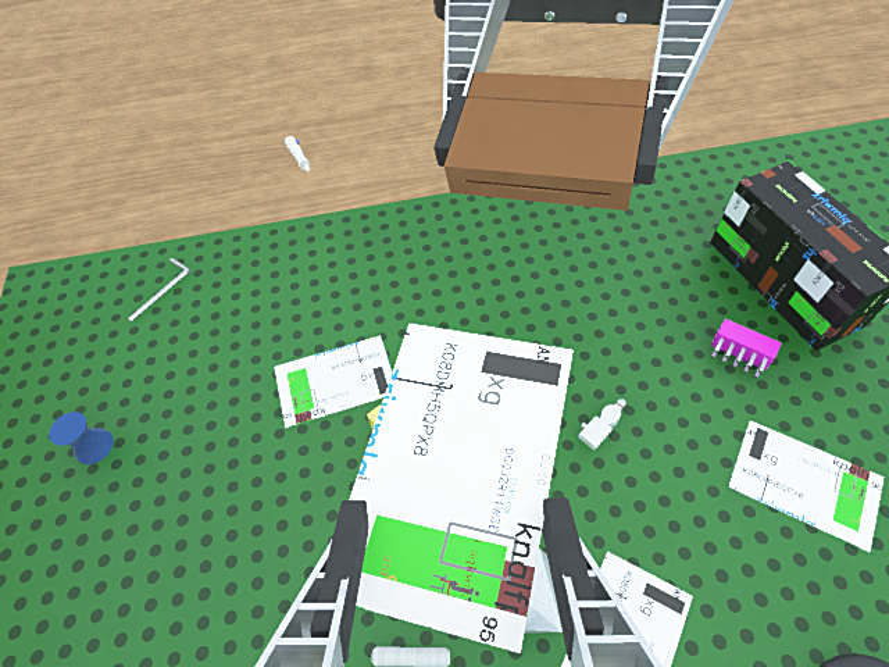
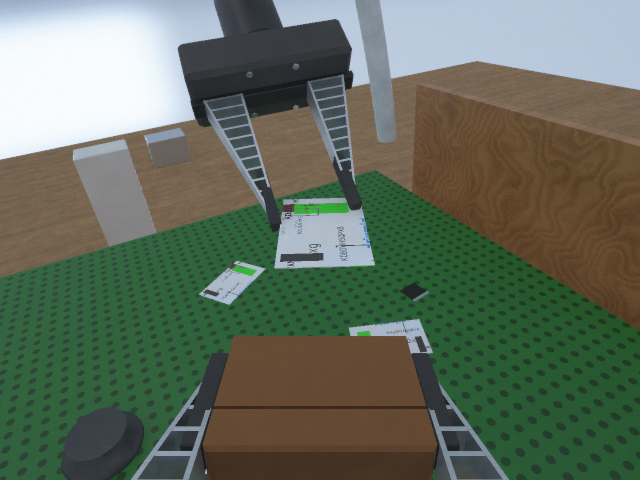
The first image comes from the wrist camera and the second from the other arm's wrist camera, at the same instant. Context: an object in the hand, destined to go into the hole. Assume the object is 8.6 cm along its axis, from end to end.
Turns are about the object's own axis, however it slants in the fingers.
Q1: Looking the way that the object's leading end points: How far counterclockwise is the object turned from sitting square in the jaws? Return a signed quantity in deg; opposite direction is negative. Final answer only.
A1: 6
